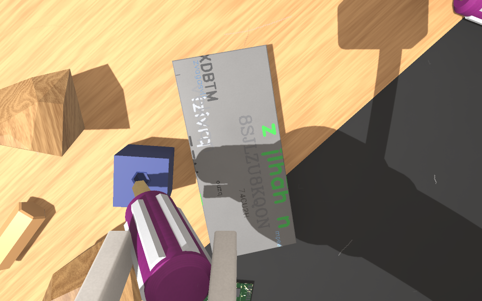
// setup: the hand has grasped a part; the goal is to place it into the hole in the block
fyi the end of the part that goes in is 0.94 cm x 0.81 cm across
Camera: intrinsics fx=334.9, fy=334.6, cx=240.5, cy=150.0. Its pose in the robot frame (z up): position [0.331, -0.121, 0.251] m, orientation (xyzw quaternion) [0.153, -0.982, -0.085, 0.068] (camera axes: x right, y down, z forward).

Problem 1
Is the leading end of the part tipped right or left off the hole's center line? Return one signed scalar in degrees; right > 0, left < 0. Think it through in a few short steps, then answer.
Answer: Leading end at (139,186)
50 mm back along its center line: (156,225)
If it were straight, that would be at (119,218)
The difference has a component of 34.8 px right
At about 2.19 px/mm, that's 34.8 / 2.19 = 15.9 mm
Its rear end leans asin(15.9 / 50) = 19° that way, so its leading end points left
Answer: -19

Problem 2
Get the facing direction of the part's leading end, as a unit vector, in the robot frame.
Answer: [0.34, -0.01, -0.94]

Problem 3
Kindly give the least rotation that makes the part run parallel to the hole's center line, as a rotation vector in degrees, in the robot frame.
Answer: [0, 20, 0]

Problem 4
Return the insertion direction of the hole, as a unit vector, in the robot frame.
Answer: [0.00, 0.00, -1.00]

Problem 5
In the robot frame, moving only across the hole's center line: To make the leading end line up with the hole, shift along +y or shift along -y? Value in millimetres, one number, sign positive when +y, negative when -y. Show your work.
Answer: Move right ≈ -0.7 mm, along [-0.95, -0.31, 0.00]
Move toward the bottom of the picture ≈ -1.6 mm, along [-0.31, 0.95, 0.00]
y: -0.7 × -0.31 + -1.6 × 0.95 = -1.3 mm
Answer: -1.3

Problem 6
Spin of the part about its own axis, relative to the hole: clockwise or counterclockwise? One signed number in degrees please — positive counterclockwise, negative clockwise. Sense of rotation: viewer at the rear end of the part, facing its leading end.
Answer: 5

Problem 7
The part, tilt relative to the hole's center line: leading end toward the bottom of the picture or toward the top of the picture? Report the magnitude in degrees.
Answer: Up, 6 degrees

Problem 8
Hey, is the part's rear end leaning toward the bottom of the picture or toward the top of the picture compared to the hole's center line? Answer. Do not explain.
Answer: Down

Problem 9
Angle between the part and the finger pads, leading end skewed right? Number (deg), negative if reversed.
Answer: -25

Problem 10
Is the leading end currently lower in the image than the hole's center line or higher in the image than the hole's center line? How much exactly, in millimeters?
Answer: Lower, 1.6 mm

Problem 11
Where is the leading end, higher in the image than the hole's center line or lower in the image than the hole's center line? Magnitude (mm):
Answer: Lower, 1.6 mm

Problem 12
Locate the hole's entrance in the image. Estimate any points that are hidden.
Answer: (141,179)

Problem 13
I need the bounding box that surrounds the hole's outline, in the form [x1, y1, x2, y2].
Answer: [133, 173, 149, 186]

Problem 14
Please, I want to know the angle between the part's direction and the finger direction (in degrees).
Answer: 27 degrees

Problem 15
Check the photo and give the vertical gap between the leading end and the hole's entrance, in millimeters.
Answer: 9.2 mm

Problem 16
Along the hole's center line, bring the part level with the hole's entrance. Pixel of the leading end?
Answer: (142,182)
